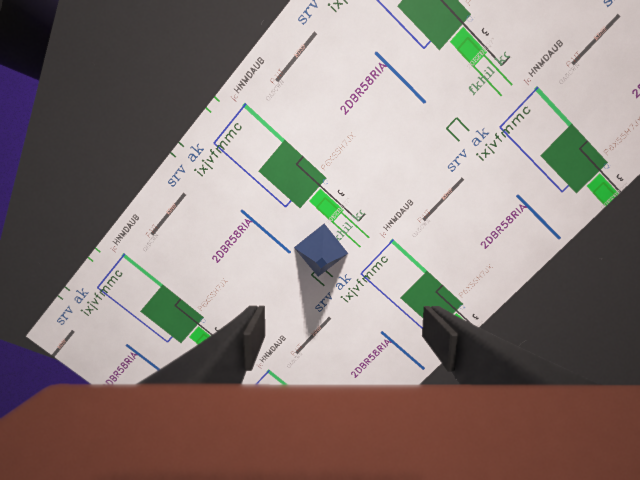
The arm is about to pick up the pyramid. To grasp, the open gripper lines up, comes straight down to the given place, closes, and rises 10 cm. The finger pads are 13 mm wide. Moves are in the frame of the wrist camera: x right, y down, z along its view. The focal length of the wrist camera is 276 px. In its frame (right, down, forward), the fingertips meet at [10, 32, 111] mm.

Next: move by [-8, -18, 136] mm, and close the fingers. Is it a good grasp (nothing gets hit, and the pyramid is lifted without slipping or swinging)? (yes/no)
yes
